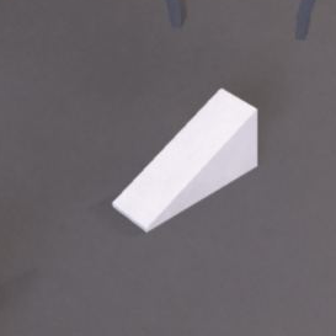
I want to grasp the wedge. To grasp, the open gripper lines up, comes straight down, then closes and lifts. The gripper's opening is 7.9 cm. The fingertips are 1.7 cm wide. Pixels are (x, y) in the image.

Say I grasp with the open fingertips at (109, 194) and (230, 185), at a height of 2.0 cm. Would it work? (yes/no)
no
